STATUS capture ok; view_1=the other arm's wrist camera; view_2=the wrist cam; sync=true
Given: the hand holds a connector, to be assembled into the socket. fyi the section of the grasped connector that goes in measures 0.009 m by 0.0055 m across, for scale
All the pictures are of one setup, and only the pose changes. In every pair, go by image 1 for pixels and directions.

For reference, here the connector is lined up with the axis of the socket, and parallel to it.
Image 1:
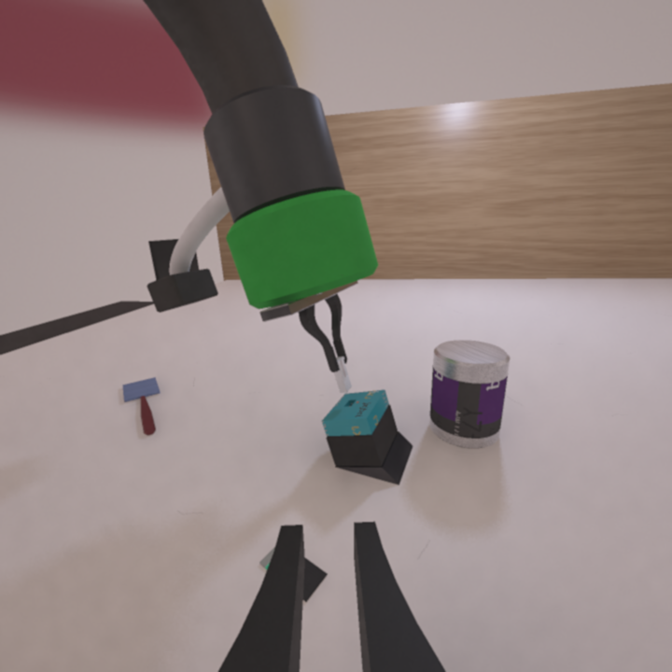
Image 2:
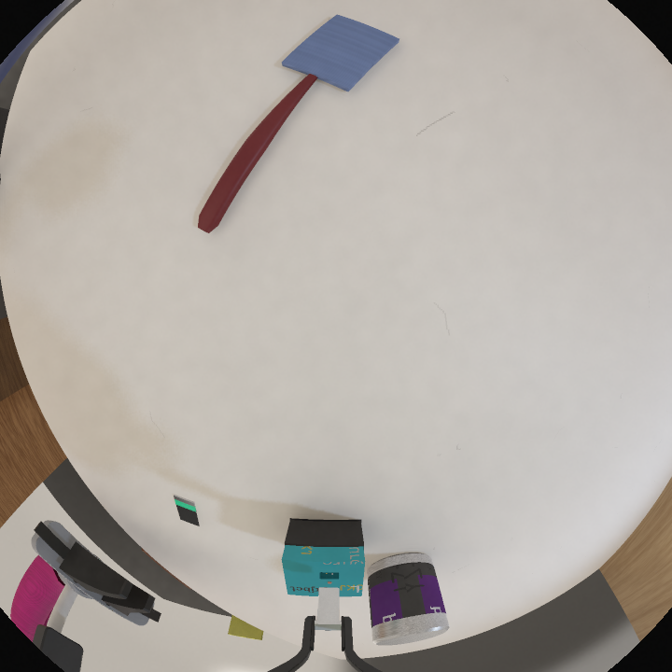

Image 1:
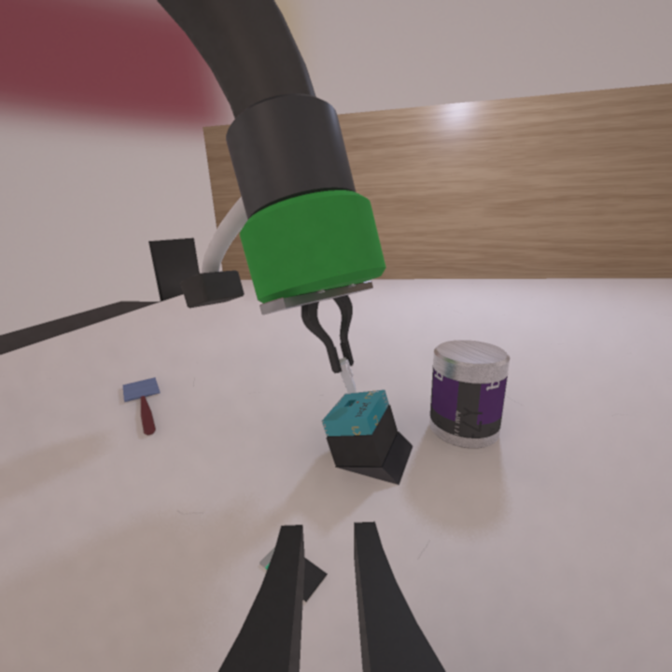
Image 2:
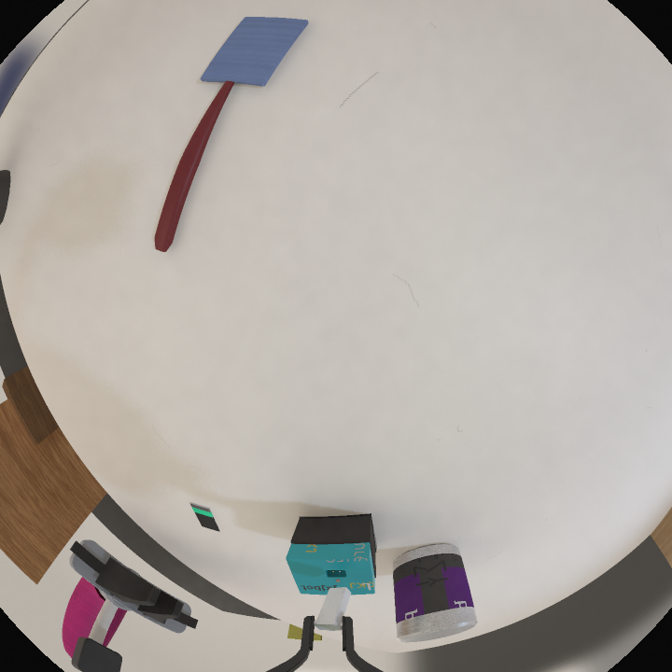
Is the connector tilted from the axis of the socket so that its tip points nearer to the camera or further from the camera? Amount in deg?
Further, 8.0 degrees
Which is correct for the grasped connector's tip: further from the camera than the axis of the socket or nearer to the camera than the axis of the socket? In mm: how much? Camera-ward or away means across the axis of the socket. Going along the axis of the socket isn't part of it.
Further, 0.4 mm
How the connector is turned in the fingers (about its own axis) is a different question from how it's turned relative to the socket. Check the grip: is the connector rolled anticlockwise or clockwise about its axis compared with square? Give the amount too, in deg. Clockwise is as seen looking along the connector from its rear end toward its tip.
Anticlockwise, 29.3 degrees
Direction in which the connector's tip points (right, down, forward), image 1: [0.34, 0.88, 0.32]

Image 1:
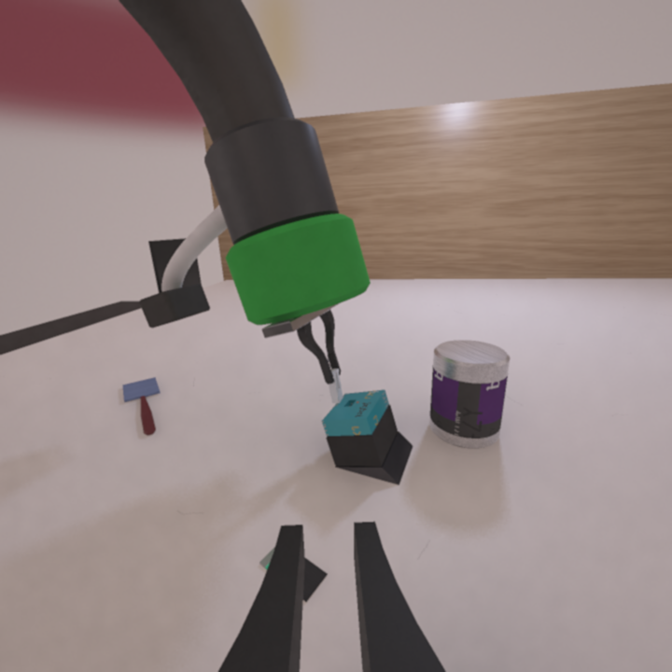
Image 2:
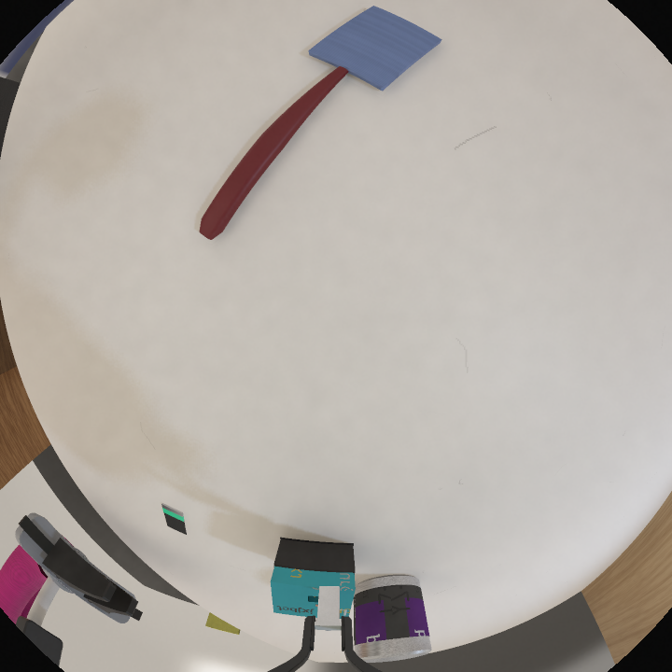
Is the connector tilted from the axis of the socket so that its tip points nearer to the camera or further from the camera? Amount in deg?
Further, 3.8 degrees
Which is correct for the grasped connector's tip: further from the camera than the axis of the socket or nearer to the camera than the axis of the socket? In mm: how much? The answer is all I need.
Further, 10.2 mm
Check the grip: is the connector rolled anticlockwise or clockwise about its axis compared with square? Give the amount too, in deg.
0.0 degrees
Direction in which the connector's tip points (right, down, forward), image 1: [0.18, 0.95, 0.25]

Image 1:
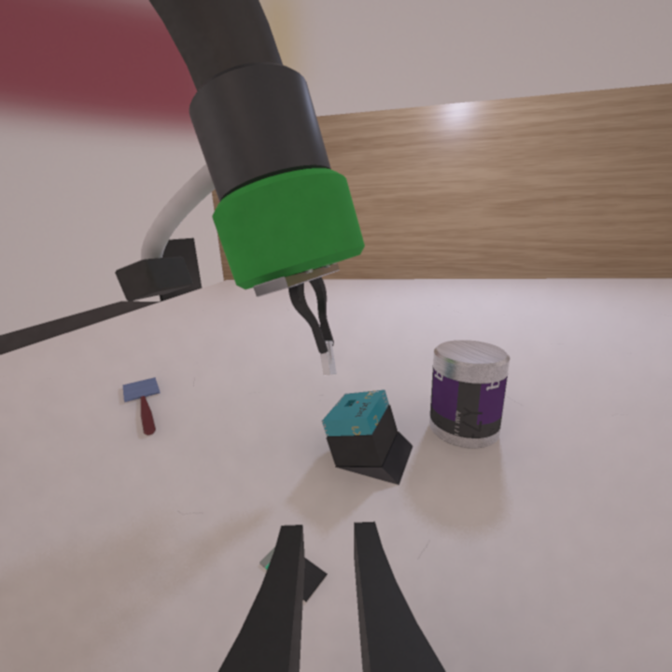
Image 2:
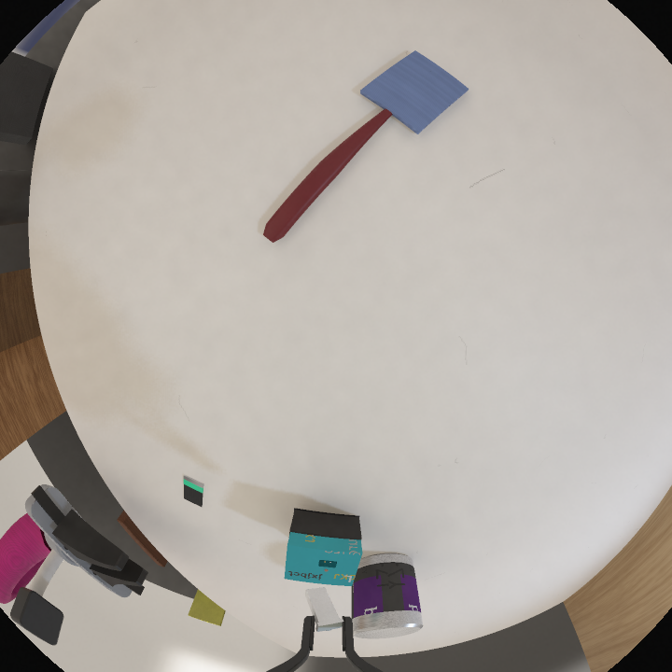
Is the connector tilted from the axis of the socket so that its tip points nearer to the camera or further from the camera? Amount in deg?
Nearer, 17.5 degrees
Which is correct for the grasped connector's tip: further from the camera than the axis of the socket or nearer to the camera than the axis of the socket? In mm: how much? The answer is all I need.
Nearer, 2.6 mm
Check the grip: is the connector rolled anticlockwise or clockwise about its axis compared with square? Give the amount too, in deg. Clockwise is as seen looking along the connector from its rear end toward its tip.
Clockwise, 9.2 degrees
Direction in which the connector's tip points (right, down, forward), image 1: [0.15, 0.98, -0.12]

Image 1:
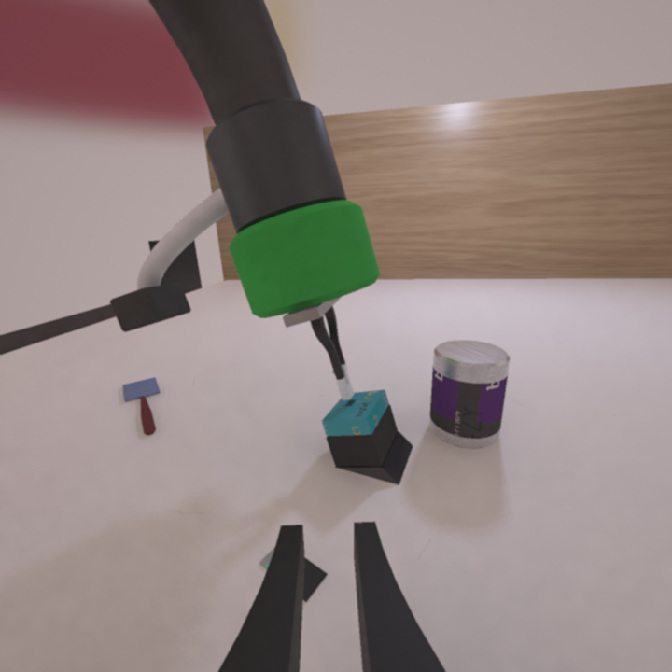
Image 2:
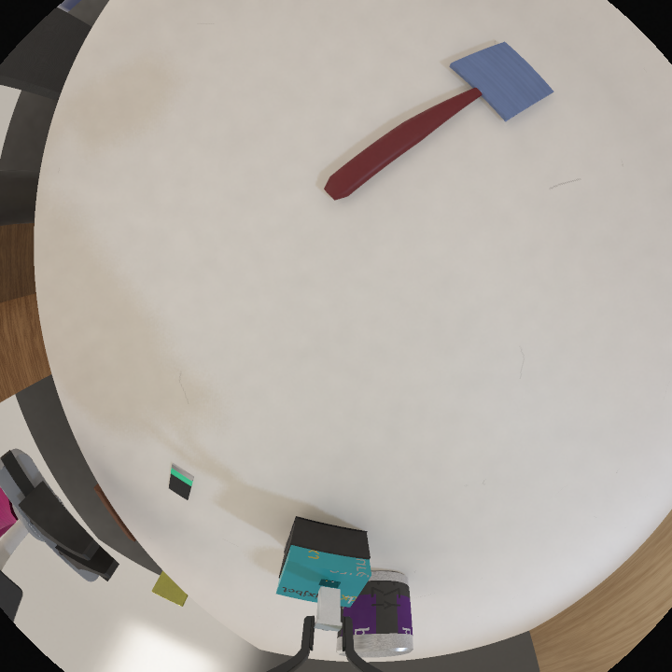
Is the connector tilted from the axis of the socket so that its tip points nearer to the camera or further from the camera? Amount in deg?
0.0 degrees
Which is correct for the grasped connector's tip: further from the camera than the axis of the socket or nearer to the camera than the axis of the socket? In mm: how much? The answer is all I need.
Nearer, 0.1 mm
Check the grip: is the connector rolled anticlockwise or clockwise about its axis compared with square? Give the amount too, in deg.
Clockwise, 16.4 degrees
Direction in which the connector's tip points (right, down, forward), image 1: [0.29, 0.94, 0.19]

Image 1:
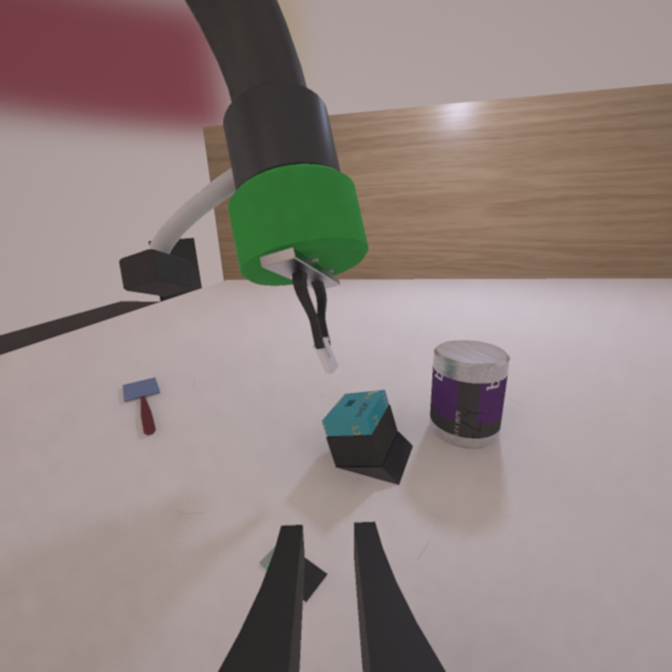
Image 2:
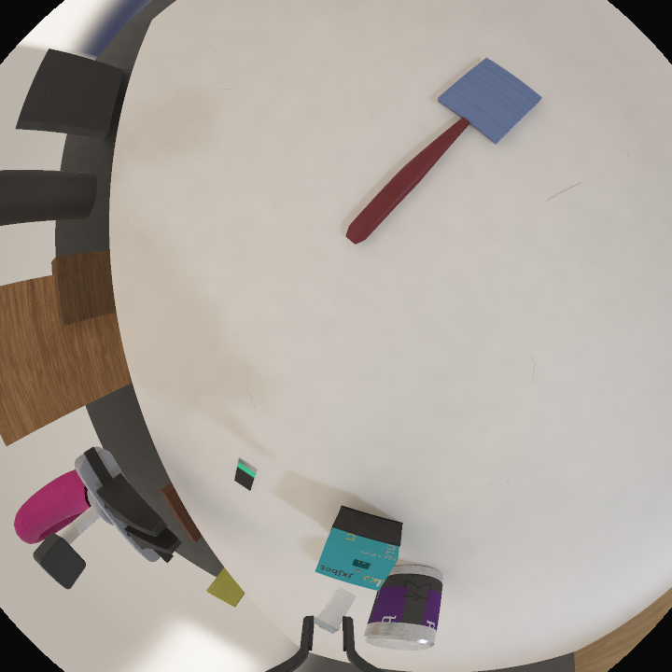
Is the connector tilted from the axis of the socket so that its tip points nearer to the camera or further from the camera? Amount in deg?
Further, 8.4 degrees
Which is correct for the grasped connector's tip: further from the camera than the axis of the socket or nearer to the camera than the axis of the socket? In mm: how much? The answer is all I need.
Nearer, 0.8 mm
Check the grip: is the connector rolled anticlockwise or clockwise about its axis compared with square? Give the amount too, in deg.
Clockwise, 26.6 degrees
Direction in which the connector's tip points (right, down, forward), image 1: [0.35, 0.88, 0.33]
